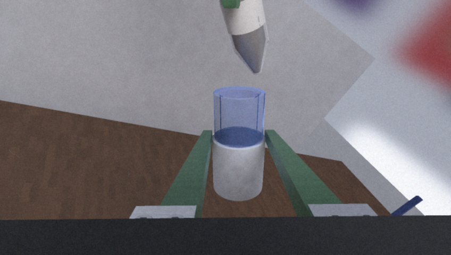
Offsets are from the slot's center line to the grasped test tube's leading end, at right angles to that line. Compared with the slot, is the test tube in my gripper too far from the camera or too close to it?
It's too far from the camera.
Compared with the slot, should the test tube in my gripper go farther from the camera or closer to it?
It should go closer to the camera.
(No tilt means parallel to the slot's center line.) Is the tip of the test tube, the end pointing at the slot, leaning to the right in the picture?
Yes
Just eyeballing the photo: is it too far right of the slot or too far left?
It's too far right.
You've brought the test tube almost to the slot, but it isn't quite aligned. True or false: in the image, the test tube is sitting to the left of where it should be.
False
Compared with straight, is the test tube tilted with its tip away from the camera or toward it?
It's tilted with its tip away from the camera.
